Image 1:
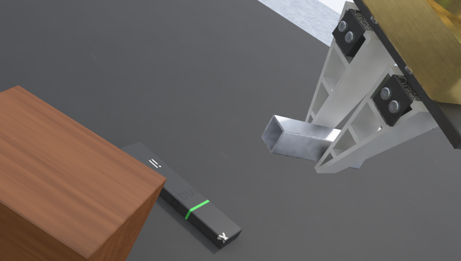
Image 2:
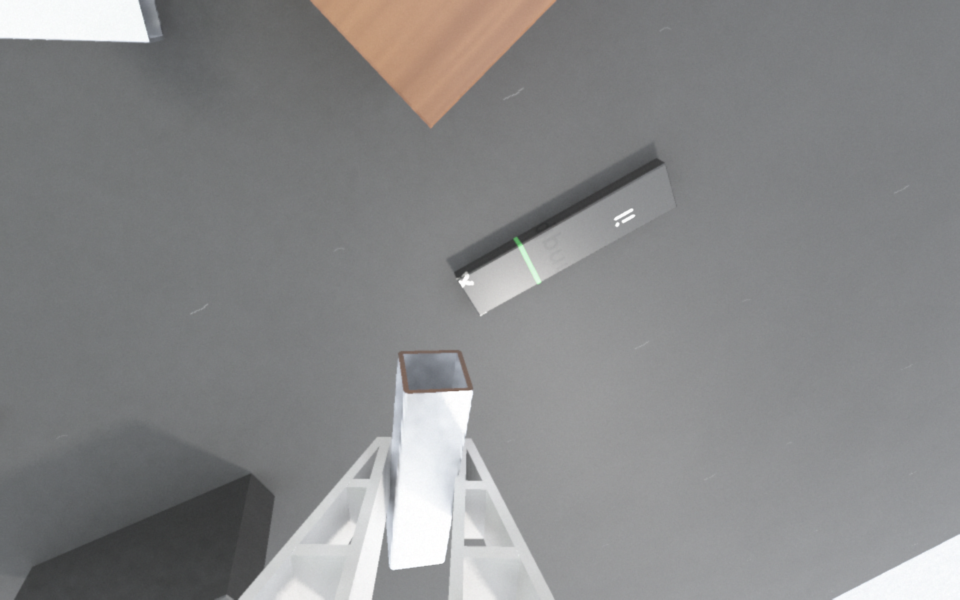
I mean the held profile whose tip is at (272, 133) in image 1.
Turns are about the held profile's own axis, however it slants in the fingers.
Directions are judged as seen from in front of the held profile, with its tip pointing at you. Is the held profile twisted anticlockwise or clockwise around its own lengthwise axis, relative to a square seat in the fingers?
Anticlockwise

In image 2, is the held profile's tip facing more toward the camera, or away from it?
Toward

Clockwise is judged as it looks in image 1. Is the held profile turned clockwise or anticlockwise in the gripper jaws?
Anticlockwise

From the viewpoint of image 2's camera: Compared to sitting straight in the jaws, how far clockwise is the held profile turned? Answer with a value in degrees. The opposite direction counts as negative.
-12.6

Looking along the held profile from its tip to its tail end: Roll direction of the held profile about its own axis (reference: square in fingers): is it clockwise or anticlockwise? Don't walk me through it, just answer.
Anticlockwise
